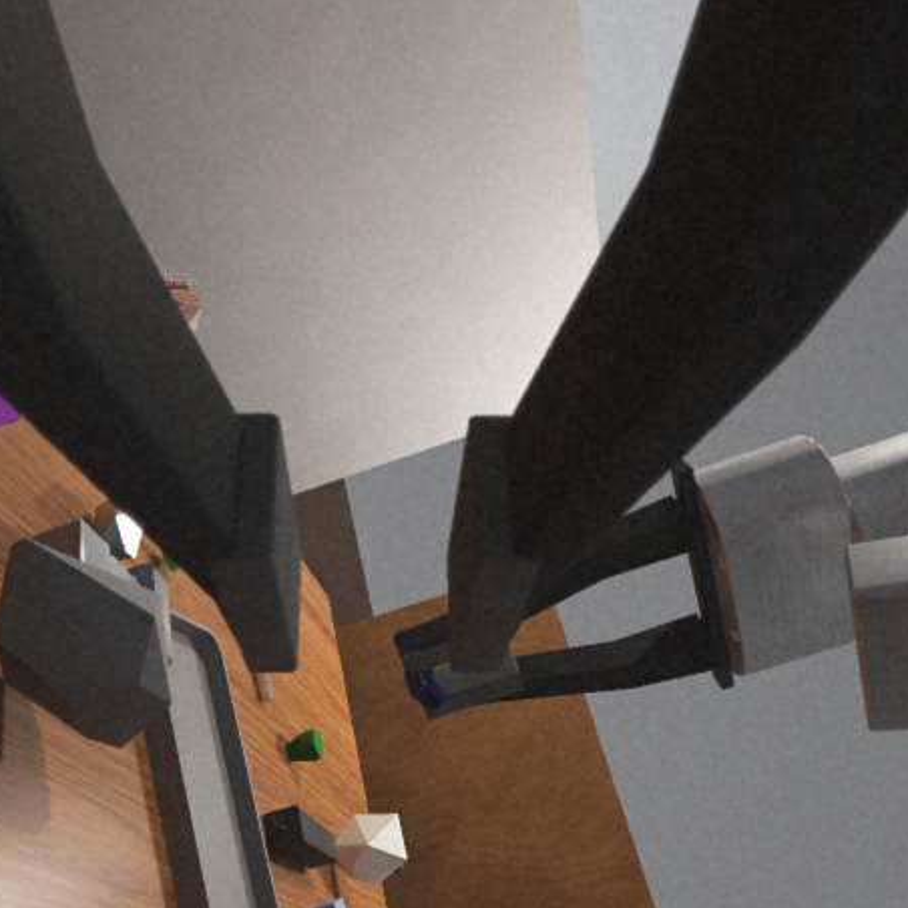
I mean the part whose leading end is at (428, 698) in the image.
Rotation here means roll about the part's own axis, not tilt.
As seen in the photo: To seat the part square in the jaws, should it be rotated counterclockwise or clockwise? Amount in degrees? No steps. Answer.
Clockwise, 28°
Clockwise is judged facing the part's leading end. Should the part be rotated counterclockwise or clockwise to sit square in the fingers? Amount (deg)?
Clockwise, 28°
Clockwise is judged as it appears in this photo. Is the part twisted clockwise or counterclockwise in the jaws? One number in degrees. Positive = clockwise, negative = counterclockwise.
-28
